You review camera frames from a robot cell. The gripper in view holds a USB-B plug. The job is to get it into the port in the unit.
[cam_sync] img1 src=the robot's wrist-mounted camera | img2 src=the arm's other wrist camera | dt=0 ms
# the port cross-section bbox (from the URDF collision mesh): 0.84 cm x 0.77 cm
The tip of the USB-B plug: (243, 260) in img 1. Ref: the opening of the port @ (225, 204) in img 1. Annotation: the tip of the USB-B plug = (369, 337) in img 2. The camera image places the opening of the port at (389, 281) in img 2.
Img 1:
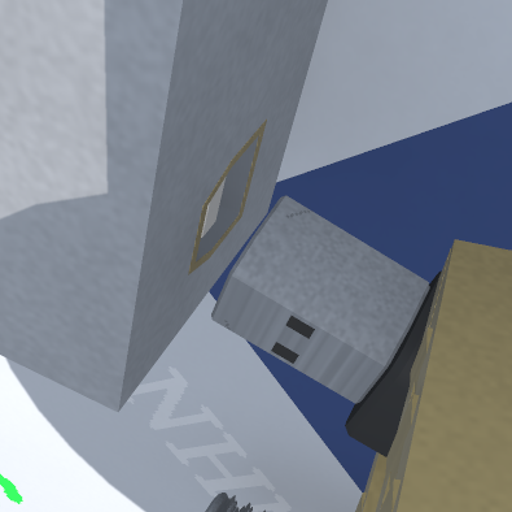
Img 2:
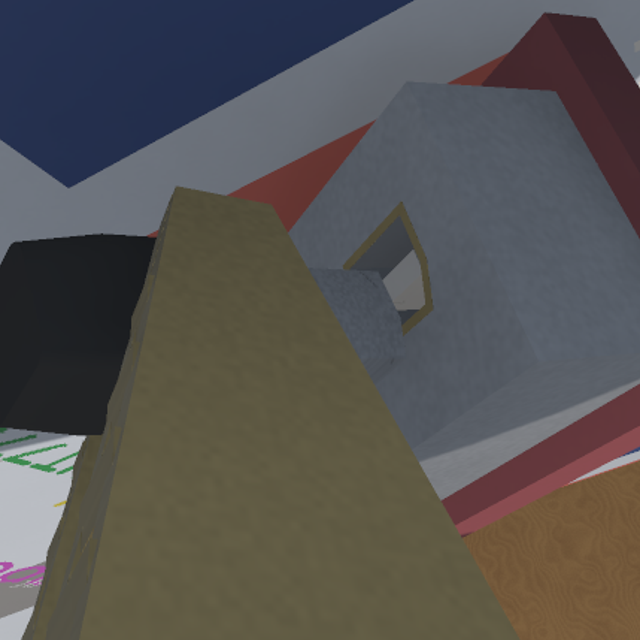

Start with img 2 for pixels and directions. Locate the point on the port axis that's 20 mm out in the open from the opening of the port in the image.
(172, 289)
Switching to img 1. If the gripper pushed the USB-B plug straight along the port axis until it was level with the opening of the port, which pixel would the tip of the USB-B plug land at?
(195, 237)
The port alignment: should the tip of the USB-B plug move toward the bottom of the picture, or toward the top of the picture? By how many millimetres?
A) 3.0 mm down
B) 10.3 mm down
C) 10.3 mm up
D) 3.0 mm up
D
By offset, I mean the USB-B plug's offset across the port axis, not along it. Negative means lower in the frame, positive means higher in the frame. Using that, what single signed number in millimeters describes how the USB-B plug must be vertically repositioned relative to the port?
+3.0 mm
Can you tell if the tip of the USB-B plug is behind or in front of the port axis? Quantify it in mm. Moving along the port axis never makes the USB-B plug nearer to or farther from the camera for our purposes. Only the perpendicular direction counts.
In front, 3.7 mm
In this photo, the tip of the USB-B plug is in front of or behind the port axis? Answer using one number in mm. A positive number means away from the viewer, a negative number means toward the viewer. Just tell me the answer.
-3.7
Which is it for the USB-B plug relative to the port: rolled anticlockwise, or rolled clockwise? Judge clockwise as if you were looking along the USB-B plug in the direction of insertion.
Anticlockwise
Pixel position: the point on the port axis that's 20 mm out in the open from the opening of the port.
(470, 325)
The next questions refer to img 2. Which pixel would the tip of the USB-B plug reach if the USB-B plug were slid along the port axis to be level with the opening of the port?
(406, 335)
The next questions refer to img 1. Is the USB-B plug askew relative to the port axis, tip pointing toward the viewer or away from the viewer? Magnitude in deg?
Toward, 5.1°
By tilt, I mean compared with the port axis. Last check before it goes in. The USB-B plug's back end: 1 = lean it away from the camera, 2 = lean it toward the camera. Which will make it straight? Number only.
2
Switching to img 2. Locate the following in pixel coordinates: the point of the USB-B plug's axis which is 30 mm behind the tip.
(16, 335)
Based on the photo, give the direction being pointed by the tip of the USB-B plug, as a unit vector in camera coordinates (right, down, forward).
[0.87, 0.04, 0.49]
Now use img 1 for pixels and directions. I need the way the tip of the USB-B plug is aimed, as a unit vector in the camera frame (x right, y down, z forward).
[-0.85, -0.51, -0.12]
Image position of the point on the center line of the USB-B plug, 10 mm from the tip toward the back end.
(367, 334)
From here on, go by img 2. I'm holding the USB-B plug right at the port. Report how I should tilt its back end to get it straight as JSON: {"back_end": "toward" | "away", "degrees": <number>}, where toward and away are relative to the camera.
{"back_end": "away", "degrees": 6.0}
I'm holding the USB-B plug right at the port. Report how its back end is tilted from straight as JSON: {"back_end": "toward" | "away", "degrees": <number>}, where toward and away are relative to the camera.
{"back_end": "toward", "degrees": 6.0}
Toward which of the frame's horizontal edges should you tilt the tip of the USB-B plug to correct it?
Toward the top edge
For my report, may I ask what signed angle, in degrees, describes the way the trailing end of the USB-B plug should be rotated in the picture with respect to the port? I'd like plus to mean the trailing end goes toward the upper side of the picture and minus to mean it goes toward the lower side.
-3.4°
